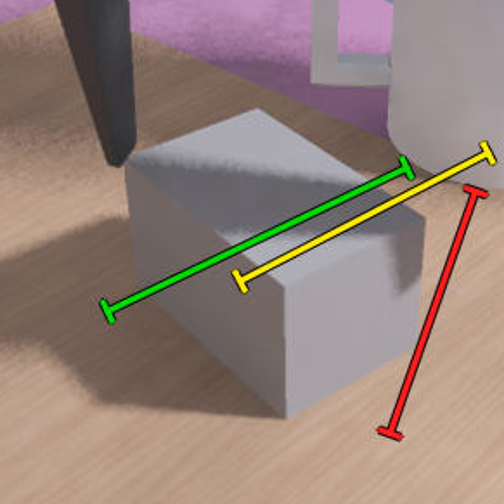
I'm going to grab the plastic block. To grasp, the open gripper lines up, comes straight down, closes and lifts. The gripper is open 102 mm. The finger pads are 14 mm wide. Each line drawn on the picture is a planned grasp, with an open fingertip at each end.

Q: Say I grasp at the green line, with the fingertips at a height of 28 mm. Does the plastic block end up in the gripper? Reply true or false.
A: true
